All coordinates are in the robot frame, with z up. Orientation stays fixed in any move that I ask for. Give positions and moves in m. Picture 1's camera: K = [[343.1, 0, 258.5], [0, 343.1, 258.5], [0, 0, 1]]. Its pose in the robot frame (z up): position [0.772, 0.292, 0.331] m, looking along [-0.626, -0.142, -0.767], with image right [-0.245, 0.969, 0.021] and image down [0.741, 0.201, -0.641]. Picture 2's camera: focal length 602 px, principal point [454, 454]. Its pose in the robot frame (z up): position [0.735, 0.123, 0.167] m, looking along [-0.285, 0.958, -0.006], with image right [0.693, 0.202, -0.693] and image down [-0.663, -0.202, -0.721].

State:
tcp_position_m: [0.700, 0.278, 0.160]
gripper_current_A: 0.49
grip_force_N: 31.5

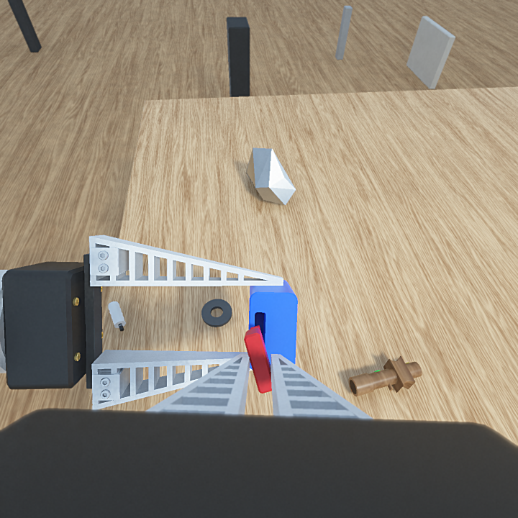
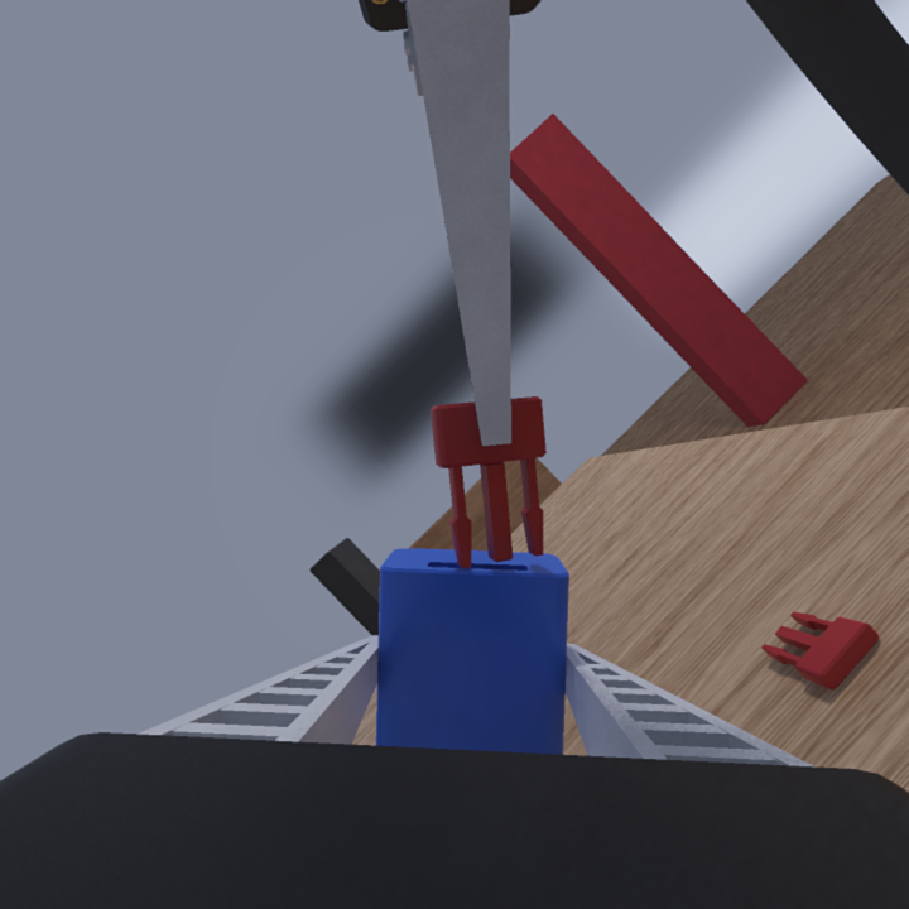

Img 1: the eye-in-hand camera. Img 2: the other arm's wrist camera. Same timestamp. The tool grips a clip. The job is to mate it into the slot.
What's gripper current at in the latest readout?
0.49 A

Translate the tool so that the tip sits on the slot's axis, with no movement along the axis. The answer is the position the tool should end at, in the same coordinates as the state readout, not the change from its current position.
[0.696, 0.277, 0.164]
